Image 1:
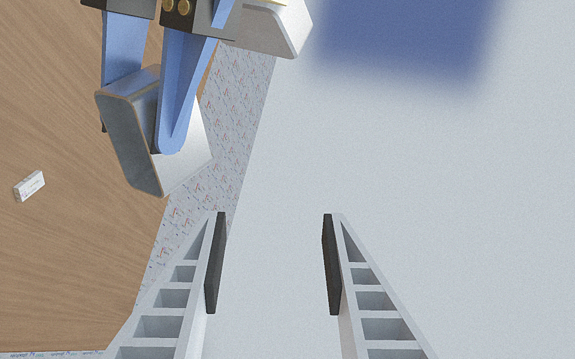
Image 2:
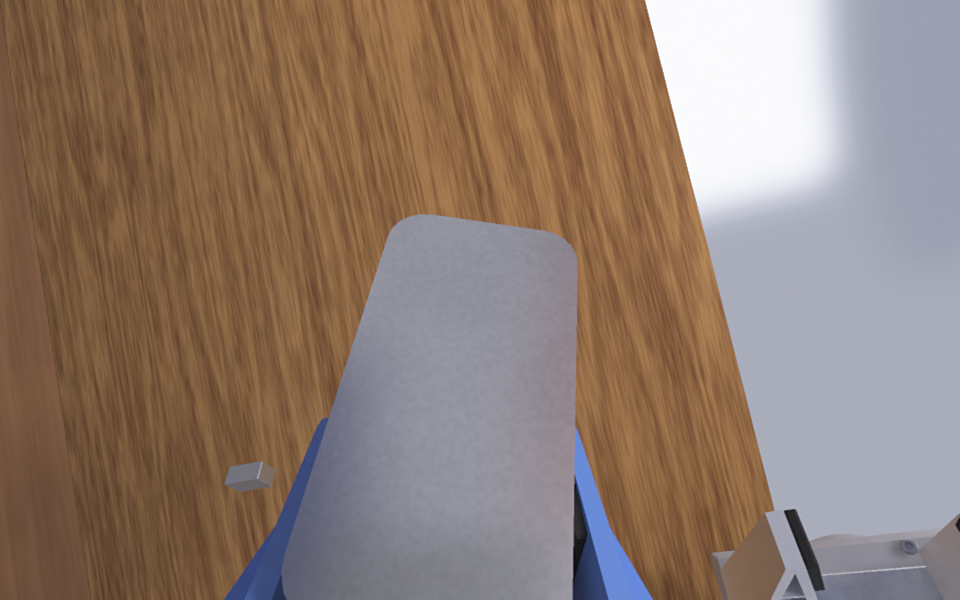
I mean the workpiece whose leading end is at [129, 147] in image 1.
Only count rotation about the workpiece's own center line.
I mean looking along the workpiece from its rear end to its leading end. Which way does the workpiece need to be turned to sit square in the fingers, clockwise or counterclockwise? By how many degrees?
Counterclockwise, 8 degrees

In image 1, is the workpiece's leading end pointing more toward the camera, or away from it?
Toward
